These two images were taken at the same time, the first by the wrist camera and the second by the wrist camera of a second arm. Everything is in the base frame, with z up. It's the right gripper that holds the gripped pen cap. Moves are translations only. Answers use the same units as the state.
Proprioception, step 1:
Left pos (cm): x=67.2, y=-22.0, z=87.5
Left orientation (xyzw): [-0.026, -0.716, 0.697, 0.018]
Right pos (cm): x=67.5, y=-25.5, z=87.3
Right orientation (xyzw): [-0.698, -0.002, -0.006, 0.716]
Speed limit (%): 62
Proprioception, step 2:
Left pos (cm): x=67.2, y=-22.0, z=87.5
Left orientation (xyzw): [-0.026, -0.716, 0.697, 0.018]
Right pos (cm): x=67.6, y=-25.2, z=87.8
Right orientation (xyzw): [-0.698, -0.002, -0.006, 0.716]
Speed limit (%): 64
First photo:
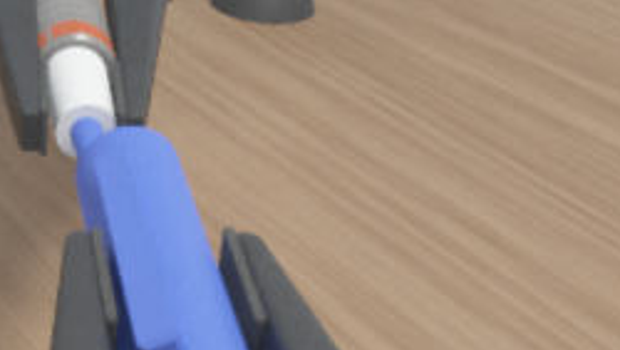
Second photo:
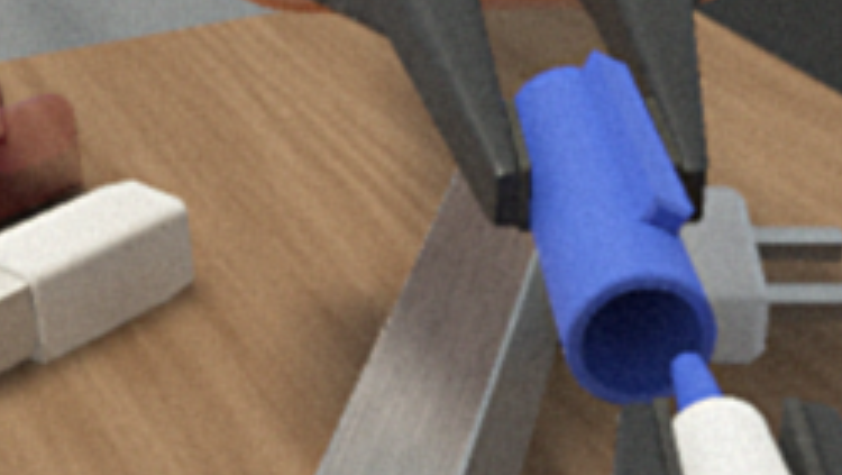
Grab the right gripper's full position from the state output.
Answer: x=67.6, y=-25.2, z=87.8
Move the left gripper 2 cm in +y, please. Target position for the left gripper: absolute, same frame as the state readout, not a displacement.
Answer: x=67.2, y=-20.0, z=87.5
